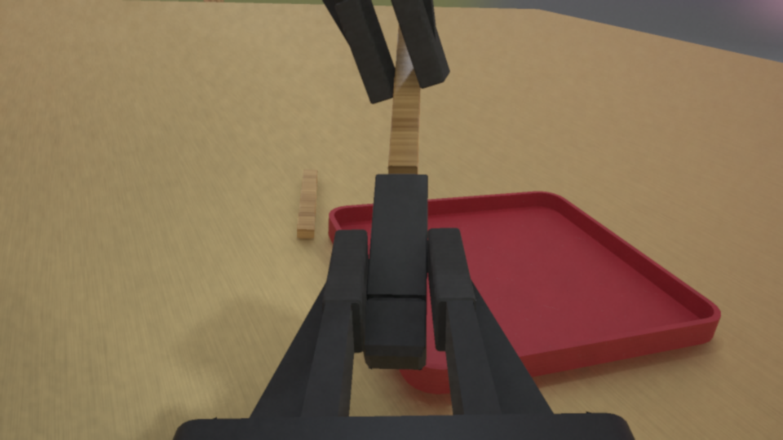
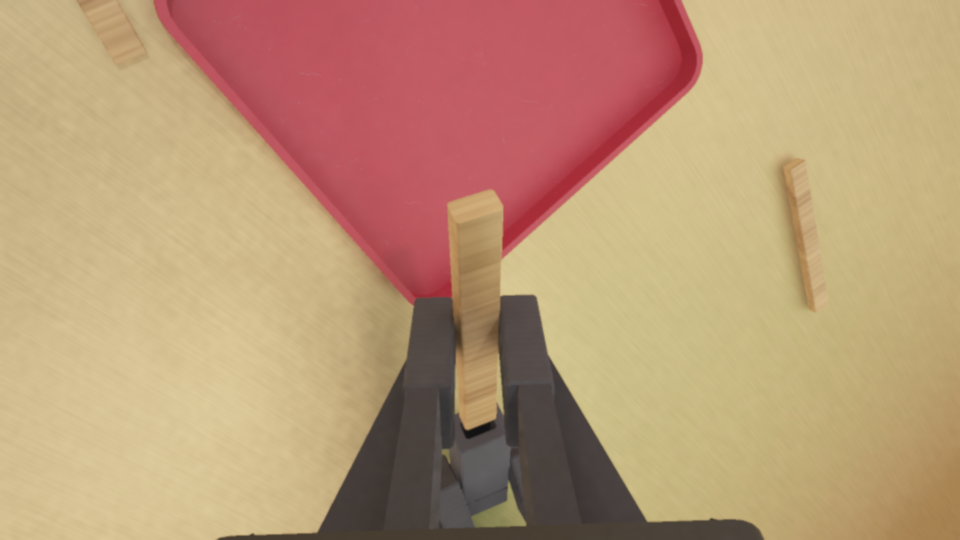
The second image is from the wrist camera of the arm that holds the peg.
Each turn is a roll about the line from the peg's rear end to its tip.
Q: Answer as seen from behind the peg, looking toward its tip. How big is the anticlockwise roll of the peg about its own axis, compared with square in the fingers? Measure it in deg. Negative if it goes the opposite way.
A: +21

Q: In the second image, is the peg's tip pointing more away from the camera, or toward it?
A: away

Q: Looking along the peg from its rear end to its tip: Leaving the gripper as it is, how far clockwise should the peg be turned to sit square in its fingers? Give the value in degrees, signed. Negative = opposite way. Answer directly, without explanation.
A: +21

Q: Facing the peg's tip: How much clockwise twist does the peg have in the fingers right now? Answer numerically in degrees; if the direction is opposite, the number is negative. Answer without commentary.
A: +21

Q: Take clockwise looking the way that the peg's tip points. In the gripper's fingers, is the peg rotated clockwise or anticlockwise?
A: anticlockwise
